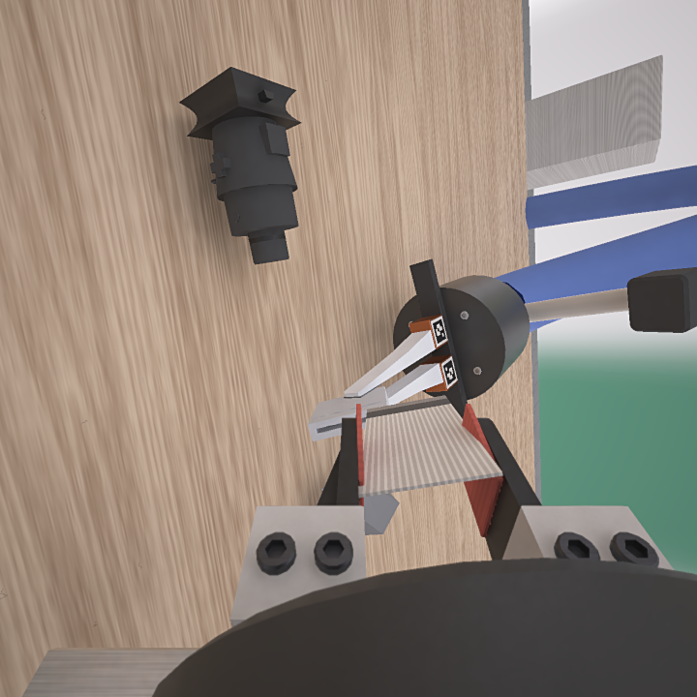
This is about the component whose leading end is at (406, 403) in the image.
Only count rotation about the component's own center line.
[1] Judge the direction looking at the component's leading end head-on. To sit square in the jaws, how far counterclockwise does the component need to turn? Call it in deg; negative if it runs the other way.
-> 11.6

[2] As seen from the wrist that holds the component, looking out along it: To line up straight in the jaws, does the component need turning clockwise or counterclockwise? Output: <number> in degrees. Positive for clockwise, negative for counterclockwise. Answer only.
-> 11.6

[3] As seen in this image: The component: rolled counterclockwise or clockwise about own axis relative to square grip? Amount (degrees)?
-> 11.6 deg counterclockwise

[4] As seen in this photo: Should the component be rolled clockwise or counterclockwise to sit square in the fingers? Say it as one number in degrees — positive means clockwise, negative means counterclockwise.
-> 11.6
